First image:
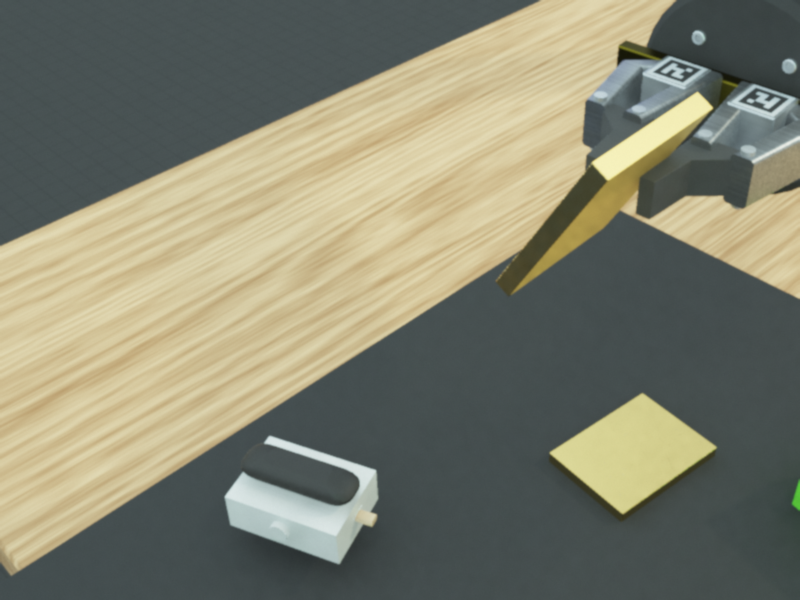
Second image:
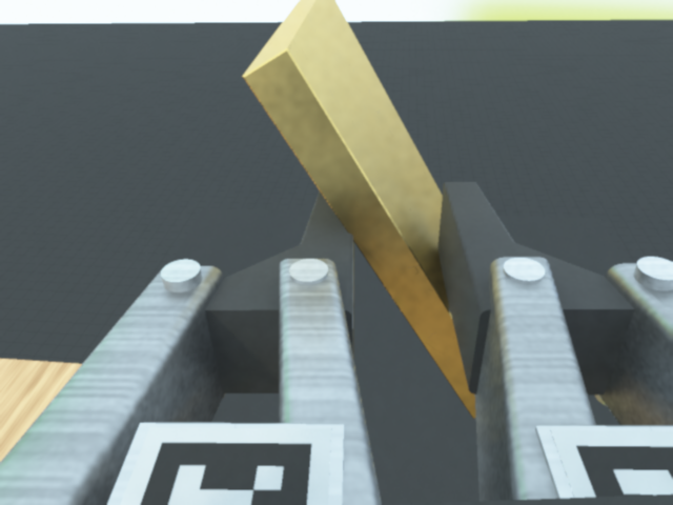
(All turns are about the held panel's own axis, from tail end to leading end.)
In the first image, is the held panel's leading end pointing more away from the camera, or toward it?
toward
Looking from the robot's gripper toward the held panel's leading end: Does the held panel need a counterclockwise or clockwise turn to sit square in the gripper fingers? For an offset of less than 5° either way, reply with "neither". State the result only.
clockwise
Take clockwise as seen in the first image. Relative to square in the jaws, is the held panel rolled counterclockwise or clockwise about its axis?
clockwise
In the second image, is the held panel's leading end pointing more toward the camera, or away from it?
away
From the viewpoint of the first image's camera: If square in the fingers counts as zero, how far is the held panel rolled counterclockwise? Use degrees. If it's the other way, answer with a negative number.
-29
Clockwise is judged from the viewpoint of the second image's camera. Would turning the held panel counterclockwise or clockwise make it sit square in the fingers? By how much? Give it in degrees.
clockwise, 29°
